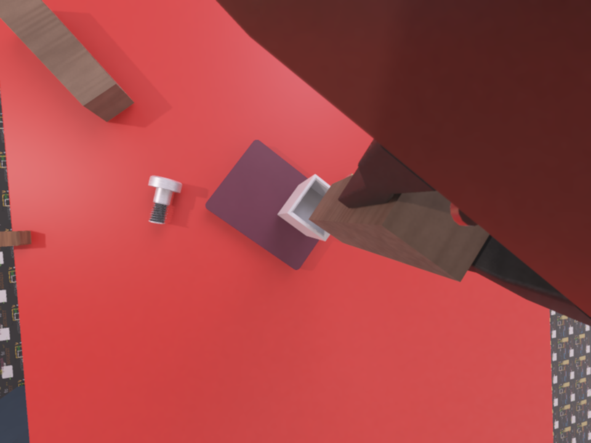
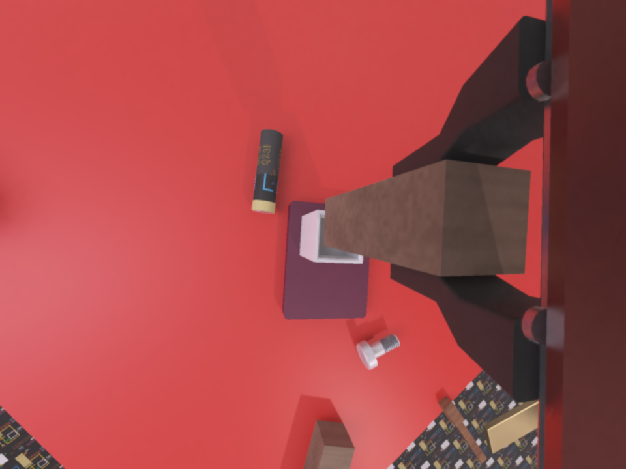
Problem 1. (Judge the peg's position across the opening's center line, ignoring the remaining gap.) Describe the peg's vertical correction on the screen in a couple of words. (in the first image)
Move it up
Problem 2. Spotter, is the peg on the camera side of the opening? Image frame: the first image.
No
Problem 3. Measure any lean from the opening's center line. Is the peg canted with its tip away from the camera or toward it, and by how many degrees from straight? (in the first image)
Tip away from the camera, 3°
